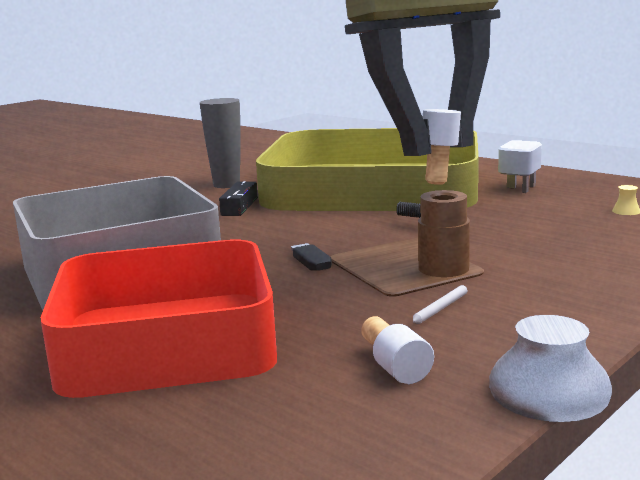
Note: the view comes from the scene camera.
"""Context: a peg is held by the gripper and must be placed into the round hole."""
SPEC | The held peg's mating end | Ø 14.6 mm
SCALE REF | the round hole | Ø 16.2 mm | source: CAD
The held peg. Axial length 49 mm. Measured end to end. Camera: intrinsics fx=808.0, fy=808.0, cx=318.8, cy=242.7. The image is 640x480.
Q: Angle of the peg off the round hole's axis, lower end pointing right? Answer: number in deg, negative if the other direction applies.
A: -5

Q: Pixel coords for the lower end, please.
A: x=435, y=183

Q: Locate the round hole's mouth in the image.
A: x=443, y=196

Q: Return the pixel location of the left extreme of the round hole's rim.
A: x=431, y=196

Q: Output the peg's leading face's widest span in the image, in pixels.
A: 16

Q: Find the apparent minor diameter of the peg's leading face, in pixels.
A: 2

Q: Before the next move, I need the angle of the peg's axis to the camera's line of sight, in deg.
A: 81

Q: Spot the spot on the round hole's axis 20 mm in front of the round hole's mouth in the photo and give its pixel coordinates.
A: x=443, y=167

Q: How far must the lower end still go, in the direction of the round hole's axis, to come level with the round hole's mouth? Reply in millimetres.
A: 9.3 mm

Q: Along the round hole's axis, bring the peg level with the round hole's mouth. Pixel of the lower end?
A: x=435, y=196
